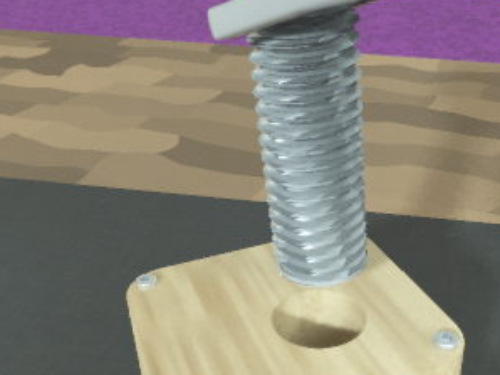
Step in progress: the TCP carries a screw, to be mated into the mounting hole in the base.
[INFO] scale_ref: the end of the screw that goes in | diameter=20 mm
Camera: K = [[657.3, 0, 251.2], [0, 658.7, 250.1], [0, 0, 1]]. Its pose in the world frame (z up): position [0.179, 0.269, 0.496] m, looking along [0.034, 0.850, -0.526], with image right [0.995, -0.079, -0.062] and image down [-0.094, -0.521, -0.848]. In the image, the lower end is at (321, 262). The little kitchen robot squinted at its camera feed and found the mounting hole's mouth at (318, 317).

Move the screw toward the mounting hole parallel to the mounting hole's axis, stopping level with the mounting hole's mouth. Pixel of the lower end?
(321, 305)
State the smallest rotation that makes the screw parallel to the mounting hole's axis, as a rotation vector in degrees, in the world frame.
[-1, 4, 0]
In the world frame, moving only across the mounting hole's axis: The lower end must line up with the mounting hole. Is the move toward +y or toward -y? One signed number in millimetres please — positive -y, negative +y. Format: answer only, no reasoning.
4.2
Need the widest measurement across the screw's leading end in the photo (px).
85 px
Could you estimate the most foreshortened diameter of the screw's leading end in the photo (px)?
48 px
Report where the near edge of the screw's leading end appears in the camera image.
(321, 287)
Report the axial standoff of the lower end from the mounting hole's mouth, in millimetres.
11.3 mm
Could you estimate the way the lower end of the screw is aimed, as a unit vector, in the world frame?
[0.06, 0.01, -1.00]
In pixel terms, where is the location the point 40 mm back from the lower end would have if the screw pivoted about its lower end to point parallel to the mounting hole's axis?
(319, 77)
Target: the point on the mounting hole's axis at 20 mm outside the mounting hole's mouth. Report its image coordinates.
(317, 238)
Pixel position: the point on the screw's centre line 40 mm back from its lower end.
(306, 80)
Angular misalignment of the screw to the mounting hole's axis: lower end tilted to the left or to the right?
right
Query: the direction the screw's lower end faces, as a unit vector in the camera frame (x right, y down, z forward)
[0.12, 0.83, 0.54]
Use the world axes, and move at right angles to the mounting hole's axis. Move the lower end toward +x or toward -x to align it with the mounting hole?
-x
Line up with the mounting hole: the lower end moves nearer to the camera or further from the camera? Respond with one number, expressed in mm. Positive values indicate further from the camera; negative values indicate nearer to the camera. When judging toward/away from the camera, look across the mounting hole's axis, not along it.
-4.4
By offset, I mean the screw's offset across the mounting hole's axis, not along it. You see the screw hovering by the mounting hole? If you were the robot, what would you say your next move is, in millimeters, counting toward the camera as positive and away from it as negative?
+4.4 mm
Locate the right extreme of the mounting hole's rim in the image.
(366, 317)
